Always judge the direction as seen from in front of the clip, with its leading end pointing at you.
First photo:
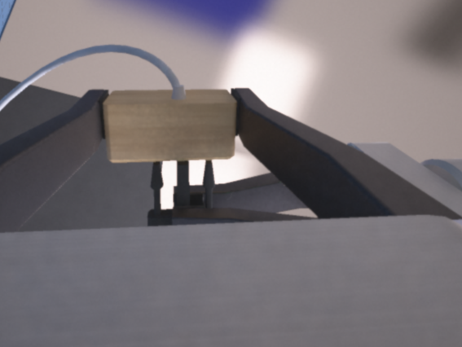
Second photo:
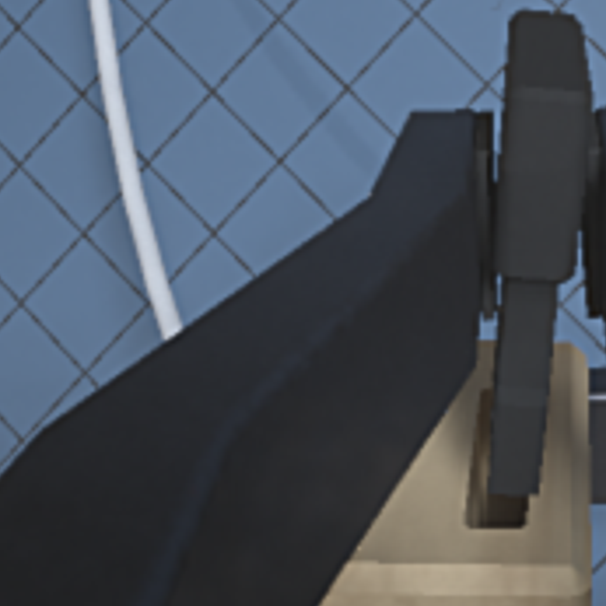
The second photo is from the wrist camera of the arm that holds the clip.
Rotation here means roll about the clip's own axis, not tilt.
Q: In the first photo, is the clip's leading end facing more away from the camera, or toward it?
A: Toward
